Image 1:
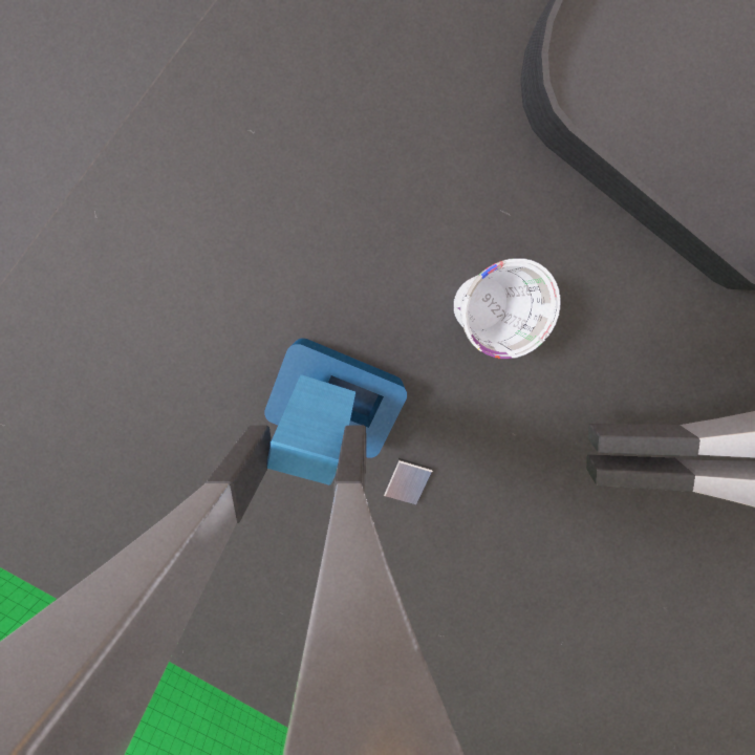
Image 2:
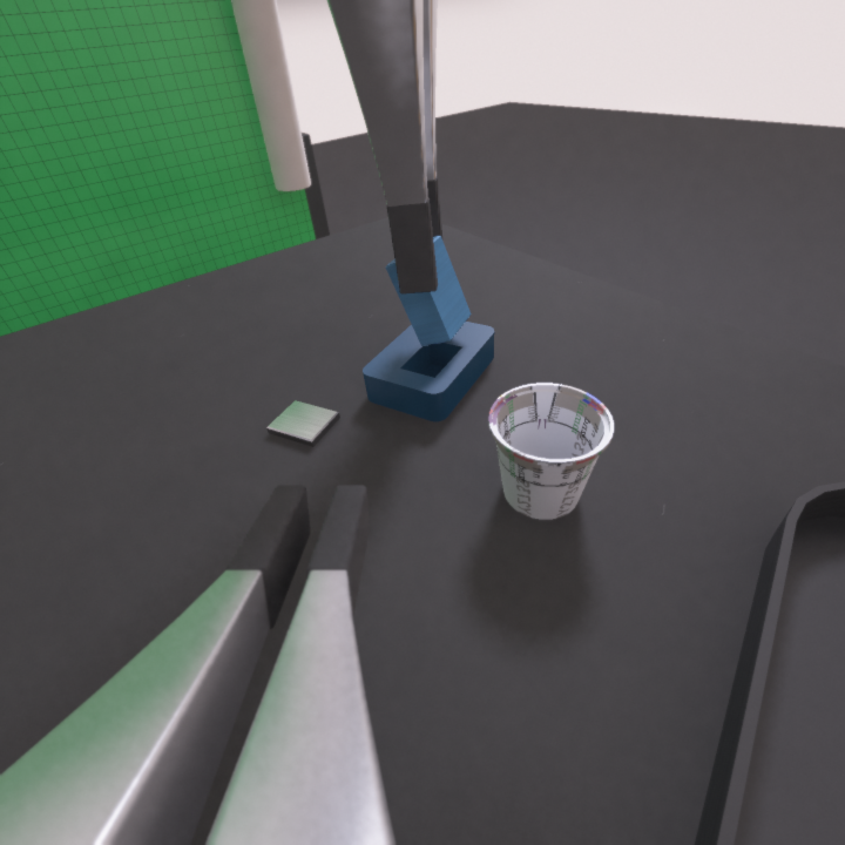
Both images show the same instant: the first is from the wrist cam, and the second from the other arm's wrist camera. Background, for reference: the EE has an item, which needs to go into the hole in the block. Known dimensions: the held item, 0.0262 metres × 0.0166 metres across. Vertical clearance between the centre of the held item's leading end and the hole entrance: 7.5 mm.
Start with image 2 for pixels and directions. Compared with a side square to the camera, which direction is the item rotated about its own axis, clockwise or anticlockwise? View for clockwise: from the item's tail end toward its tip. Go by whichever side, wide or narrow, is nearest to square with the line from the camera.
Clockwise
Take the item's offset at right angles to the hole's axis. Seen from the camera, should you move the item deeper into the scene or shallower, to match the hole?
Shallower
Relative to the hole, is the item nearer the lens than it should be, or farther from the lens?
Farther
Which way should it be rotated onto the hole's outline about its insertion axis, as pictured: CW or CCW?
CW
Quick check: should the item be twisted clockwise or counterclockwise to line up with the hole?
clockwise
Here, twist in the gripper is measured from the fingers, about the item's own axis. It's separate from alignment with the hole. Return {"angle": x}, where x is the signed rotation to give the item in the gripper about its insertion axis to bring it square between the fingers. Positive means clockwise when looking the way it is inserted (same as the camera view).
{"angle": -19.3}
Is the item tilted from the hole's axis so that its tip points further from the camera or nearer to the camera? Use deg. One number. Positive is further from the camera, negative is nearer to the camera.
-9.6
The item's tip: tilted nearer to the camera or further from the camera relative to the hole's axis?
Nearer
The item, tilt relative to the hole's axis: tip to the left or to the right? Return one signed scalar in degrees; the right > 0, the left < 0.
18.9
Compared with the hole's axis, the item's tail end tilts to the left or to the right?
Left
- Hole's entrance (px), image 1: (350, 402)
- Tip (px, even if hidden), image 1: (324, 395)
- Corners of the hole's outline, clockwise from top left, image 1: (331, 375), (383, 396), (368, 427), (317, 408)
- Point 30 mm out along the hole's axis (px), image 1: (348, 428)
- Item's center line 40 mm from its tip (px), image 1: (303, 463)
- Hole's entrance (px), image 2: (432, 357)
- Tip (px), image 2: (447, 331)
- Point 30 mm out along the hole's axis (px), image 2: (427, 299)
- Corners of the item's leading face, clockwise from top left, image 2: (444, 321), (469, 316), (450, 341), (423, 346)
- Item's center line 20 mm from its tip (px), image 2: (431, 293)
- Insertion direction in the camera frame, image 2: [0.08, 0.76, 0.65]
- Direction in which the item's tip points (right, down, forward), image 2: [0.40, 0.79, 0.47]
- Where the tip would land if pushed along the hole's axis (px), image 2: (447, 344)
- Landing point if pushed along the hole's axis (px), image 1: (326, 389)
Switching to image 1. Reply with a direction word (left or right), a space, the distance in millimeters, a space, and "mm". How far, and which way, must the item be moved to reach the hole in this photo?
right 13 mm
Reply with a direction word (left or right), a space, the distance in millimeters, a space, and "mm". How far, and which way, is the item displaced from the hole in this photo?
left 13 mm
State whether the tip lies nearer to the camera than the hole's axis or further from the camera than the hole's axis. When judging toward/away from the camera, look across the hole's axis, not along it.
Nearer
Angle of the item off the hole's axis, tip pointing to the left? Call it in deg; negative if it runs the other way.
-2.9
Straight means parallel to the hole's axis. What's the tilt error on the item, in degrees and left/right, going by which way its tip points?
2.9° right
